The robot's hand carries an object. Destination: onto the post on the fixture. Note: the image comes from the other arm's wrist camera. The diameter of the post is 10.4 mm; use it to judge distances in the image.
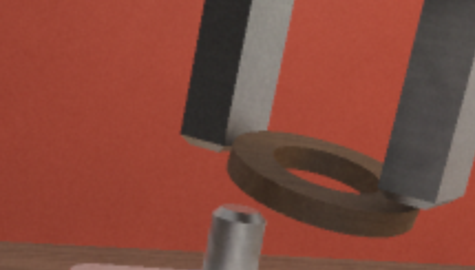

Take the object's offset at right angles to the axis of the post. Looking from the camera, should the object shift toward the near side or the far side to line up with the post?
Near side

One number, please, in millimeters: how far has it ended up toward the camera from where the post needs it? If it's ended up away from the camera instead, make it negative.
-4 mm

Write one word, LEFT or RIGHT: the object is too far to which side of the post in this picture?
RIGHT

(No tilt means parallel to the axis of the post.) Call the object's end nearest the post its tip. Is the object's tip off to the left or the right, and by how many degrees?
The left, 7°

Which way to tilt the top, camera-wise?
Away from the camera.

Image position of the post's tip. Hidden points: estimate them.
[240, 208]

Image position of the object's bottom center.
[318, 192]

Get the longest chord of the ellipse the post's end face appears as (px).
38 px

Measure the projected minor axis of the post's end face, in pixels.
7 px

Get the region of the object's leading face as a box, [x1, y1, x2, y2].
[226, 153, 413, 238]

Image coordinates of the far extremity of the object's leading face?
[322, 163]

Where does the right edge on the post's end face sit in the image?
[259, 212]

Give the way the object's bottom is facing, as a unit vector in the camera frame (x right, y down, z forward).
[-0.22, 0.88, 0.42]

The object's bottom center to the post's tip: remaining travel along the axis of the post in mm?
5 mm

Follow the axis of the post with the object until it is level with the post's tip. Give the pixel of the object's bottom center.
[313, 218]
